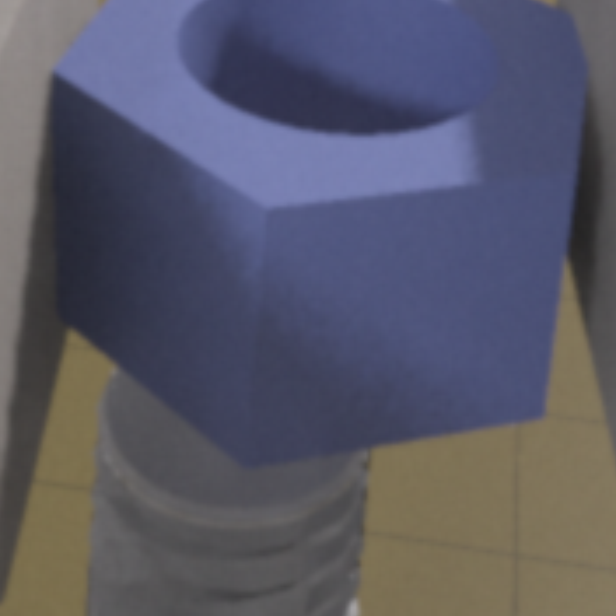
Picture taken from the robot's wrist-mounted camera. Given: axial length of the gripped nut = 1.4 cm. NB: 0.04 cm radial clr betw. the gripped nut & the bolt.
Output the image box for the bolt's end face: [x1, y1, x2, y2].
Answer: [106, 319, 364, 507]
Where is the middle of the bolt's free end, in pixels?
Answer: (236, 406)
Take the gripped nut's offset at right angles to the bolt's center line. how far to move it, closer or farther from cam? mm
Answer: farther, 0.9 mm
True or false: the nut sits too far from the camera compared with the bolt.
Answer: False
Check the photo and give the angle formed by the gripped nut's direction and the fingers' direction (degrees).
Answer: 90
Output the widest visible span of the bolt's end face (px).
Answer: 259
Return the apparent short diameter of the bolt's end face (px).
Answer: 188
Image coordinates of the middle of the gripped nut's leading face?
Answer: (317, 274)
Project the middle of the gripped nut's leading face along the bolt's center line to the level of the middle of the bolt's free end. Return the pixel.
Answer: (304, 424)
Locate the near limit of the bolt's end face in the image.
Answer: (224, 507)
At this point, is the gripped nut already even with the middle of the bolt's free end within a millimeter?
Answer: no
